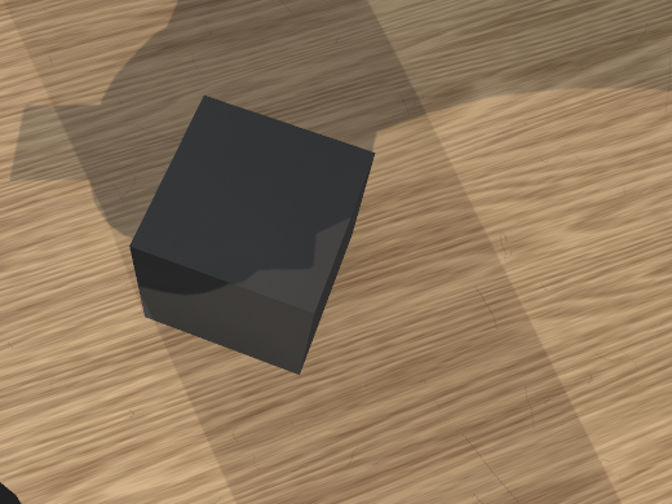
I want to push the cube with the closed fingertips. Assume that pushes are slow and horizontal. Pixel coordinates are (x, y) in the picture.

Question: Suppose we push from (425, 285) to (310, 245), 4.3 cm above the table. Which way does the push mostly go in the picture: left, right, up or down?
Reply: left

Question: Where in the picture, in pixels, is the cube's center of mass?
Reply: (253, 239)

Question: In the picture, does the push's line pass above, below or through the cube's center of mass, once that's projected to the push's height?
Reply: Through it

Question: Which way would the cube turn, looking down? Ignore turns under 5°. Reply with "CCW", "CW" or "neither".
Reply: neither
